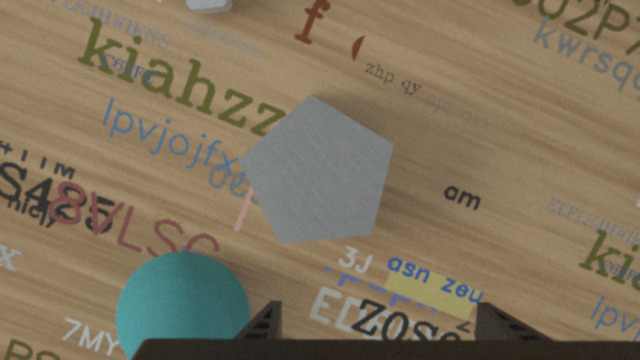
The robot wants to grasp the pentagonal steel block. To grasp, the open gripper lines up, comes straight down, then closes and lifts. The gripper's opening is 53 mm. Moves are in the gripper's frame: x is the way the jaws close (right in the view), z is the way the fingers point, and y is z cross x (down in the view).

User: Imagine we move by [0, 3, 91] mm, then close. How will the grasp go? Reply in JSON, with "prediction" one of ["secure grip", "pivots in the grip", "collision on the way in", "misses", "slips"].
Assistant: {"prediction": "misses"}
